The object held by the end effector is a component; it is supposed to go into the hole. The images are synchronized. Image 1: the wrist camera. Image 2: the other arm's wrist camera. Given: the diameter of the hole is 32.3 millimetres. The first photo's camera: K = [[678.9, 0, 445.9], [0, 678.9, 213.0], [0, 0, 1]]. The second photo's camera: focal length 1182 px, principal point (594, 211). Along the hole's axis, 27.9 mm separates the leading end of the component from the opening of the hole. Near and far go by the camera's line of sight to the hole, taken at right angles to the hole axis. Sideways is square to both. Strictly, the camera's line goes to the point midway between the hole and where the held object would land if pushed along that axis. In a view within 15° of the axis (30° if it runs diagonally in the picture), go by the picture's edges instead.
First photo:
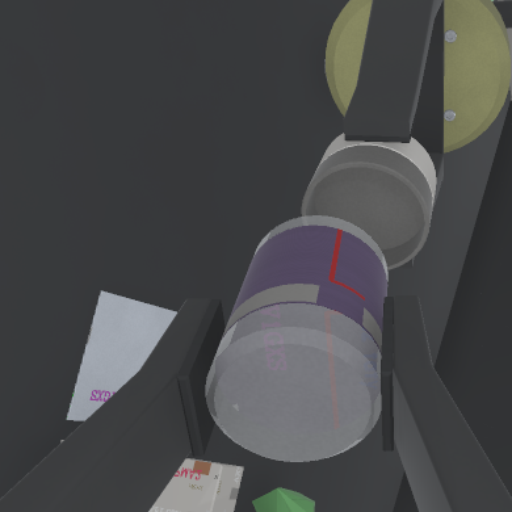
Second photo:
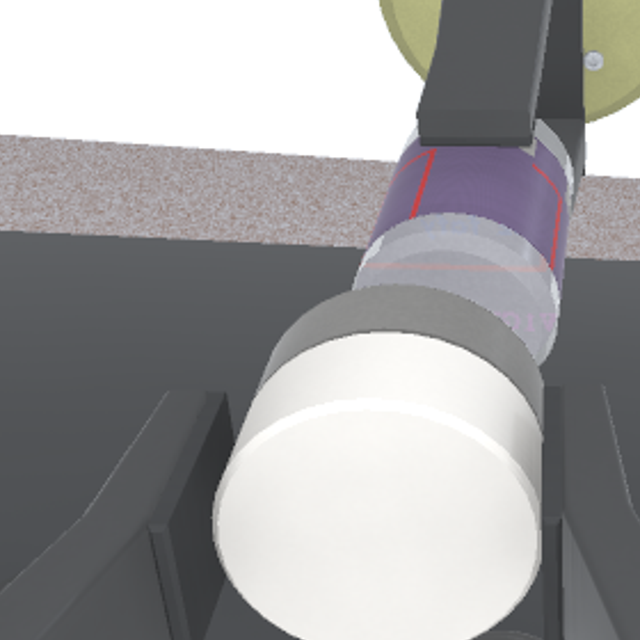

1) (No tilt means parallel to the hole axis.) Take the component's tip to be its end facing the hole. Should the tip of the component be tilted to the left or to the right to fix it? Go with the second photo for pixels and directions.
The tip should be tilted to the right.
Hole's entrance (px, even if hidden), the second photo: (405, 405)
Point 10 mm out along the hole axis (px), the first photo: (358, 240)
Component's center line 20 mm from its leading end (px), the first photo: (310, 321)
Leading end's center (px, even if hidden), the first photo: (321, 270)
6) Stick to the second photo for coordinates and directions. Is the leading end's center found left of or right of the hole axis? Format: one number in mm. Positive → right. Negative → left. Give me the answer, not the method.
+4
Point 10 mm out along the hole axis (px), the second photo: (414, 361)
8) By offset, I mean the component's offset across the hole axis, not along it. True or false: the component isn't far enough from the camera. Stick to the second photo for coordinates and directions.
False
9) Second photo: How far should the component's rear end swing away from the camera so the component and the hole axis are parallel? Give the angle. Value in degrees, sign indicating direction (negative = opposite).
+7.5
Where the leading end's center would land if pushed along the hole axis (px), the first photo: (344, 209)
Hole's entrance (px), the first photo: (365, 220)
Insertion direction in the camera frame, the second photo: [0.03, 0.43, -0.90]
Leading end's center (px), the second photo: (451, 325)
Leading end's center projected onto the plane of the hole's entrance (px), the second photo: (433, 440)
